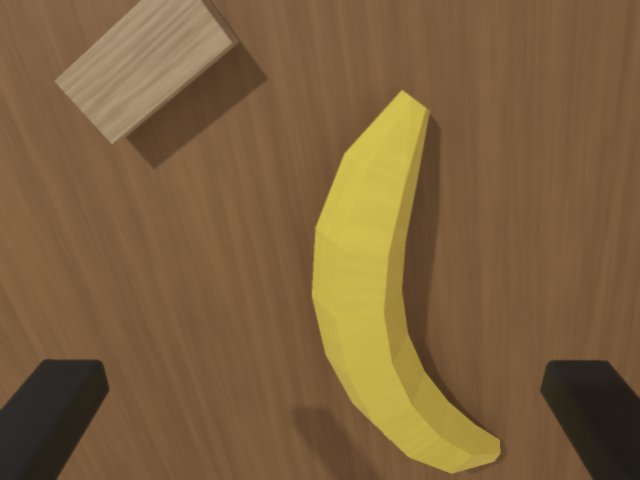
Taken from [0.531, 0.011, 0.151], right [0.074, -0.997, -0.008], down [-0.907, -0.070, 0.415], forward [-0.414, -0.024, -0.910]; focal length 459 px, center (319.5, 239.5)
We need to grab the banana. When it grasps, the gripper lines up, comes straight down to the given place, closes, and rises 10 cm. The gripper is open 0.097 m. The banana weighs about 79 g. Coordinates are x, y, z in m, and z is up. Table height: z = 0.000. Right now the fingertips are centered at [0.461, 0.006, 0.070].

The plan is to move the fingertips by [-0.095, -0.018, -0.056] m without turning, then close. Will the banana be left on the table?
Yes

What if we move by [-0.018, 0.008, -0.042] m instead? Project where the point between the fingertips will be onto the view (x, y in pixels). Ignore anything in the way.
[293, 326]

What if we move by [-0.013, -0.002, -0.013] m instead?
[328, 379]

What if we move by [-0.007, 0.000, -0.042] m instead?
[322, 298]

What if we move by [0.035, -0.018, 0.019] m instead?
[456, 287]

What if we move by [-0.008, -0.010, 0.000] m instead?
[364, 402]

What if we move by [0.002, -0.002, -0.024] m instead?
[330, 309]
